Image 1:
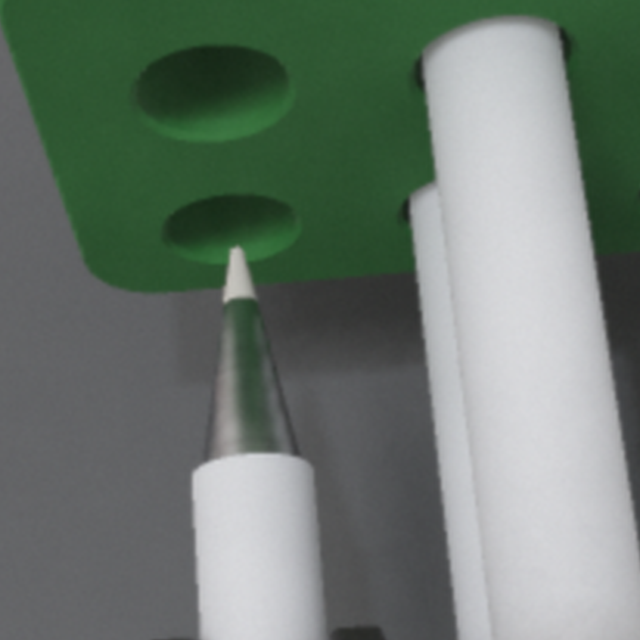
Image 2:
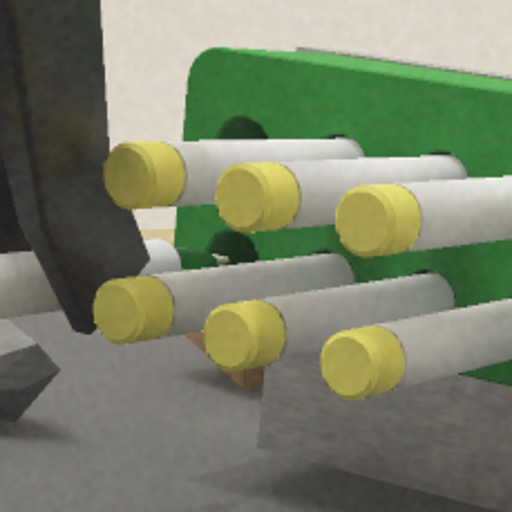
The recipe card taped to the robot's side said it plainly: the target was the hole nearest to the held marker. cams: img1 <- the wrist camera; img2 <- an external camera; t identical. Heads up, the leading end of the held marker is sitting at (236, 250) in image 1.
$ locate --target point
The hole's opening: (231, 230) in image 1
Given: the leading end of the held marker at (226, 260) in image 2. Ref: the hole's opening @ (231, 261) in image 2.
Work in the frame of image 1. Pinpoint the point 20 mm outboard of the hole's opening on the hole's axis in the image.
(243, 402)
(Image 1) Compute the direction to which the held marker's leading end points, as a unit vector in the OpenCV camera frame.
[-0.06, -0.95, 0.31]
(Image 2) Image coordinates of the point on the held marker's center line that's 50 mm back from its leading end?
(84, 276)
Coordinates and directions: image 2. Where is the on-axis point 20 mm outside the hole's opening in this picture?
(179, 268)
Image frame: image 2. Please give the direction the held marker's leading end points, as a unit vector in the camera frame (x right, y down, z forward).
[0.46, -0.16, 0.88]
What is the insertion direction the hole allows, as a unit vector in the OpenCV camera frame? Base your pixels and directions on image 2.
[0.46, -0.16, 0.88]
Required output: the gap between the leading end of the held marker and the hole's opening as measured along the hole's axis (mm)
2.8 mm
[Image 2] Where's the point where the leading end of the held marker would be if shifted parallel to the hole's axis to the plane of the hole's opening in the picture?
(233, 259)
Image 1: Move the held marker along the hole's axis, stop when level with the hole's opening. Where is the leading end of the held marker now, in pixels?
(235, 227)
